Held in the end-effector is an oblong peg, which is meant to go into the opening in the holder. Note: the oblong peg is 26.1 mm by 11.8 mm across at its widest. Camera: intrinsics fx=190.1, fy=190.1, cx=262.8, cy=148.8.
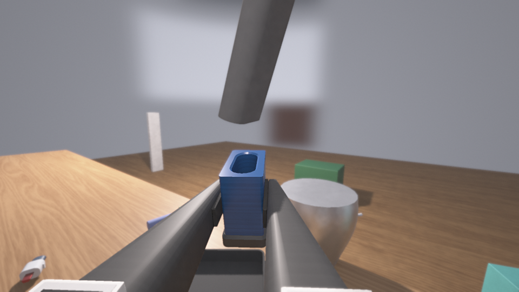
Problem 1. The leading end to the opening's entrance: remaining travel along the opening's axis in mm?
25.0 mm

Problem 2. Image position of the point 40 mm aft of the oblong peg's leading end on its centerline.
[267, 15]

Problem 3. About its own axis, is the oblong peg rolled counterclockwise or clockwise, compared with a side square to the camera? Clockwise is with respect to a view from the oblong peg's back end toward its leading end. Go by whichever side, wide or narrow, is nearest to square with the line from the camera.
Clockwise

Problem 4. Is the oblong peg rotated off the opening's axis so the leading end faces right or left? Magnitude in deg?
Left, 17.2 degrees

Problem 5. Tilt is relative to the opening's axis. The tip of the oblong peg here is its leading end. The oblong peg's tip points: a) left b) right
a

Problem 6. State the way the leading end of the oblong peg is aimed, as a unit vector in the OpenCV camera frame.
[-0.29, 0.89, 0.34]

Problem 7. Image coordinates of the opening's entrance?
[245, 161]

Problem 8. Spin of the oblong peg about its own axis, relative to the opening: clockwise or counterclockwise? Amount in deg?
Clockwise, 19.4 degrees

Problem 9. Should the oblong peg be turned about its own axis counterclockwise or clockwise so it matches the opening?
Counterclockwise

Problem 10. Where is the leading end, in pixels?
[240, 117]

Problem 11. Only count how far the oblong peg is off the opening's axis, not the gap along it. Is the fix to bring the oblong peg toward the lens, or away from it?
Away from the lens, 8.8 mm.

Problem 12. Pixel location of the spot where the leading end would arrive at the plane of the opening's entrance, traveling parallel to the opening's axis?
[243, 168]

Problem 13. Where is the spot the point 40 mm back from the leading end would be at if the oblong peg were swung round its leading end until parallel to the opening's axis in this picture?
[235, 10]
